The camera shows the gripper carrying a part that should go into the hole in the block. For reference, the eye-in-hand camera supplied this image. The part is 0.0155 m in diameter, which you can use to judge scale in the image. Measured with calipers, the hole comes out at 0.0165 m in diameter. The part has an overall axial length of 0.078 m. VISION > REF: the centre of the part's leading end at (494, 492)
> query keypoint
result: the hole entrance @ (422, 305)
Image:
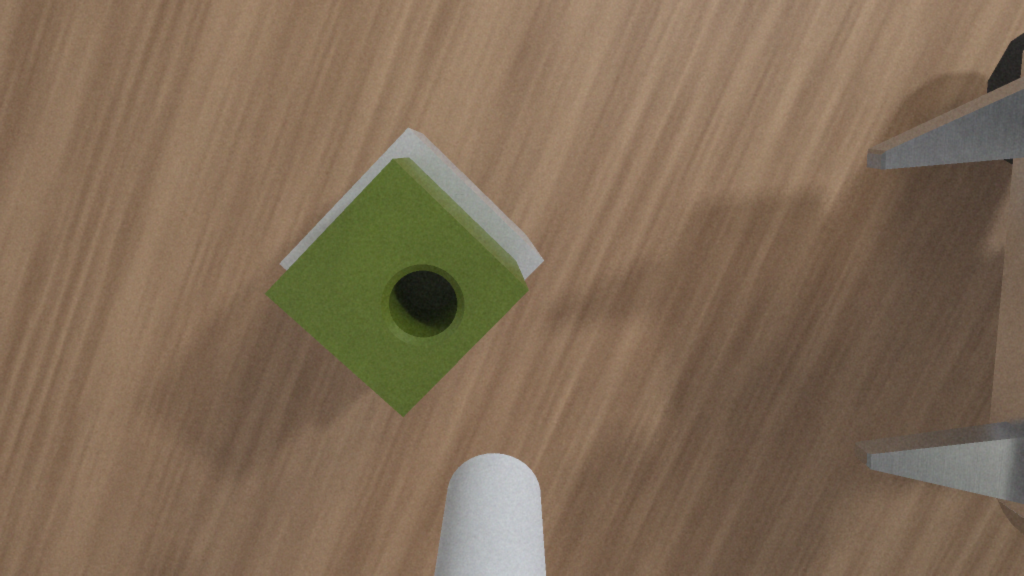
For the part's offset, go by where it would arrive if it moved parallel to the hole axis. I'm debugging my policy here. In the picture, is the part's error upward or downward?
Downward

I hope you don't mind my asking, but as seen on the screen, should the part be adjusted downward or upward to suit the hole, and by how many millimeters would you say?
Upward, 20 mm

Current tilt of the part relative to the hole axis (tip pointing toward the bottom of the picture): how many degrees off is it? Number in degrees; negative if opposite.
-5.7

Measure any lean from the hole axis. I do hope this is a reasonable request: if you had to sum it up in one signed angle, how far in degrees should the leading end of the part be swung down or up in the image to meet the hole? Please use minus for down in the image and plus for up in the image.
-5.7°

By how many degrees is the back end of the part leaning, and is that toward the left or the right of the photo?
3.2°, toward the left.

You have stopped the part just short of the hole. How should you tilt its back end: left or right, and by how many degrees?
Right, 3.2°

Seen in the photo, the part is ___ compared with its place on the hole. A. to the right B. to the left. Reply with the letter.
A
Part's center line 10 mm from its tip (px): (492, 526)
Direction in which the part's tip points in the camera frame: [0.00, -0.27, 0.96]
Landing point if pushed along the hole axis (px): (485, 383)
